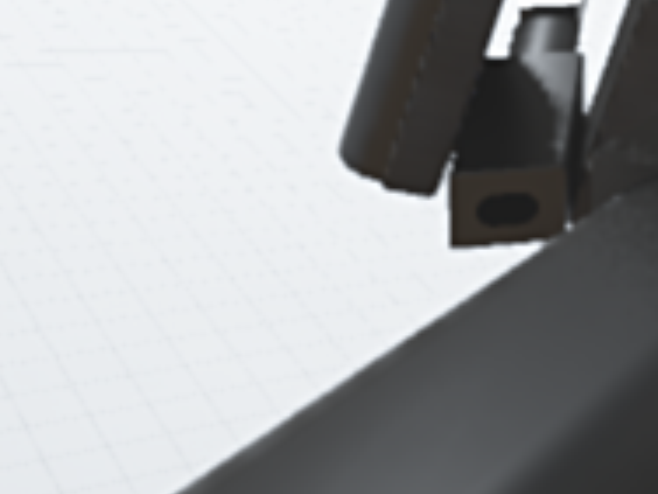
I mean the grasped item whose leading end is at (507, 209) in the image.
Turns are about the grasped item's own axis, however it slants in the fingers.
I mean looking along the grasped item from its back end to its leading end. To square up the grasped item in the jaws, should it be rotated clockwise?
No
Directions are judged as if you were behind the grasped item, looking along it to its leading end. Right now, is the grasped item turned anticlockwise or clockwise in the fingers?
Clockwise
